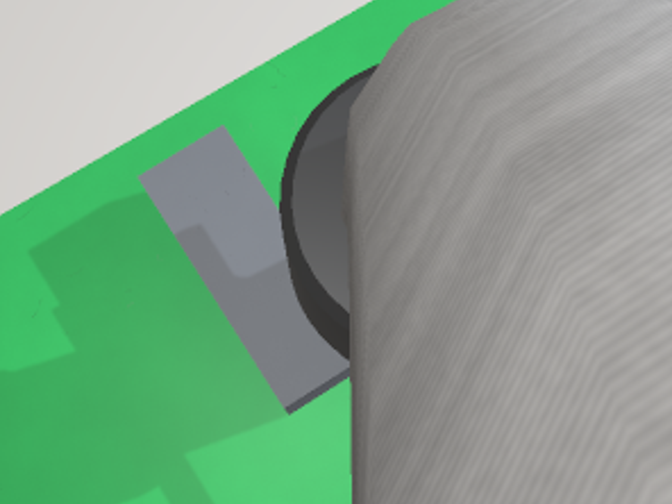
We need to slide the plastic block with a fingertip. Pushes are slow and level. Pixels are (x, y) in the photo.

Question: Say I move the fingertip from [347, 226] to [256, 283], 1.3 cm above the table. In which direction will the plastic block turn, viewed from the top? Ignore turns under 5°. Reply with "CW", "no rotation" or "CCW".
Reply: no rotation
